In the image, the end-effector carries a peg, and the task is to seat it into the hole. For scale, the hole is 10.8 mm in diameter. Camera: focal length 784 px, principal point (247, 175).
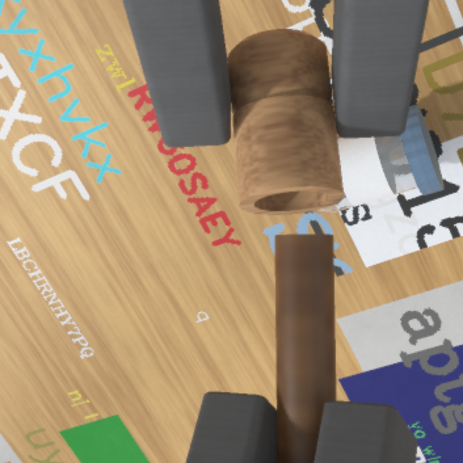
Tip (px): (304, 235)
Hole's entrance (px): (291, 201)
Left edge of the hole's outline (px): (254, 205)
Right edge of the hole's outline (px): (329, 197)
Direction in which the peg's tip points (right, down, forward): [-0.01, -0.99, 0.11]
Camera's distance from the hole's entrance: 11.2 cm
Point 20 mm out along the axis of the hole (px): (305, 344)
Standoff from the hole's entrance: 5 mm
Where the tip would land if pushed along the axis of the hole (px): (300, 199)
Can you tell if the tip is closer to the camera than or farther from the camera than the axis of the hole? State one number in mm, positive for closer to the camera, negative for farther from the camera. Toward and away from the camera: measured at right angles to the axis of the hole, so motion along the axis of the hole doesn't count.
1
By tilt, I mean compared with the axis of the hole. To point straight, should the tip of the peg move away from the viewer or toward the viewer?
away
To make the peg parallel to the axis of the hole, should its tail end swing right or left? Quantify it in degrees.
Right, 5°
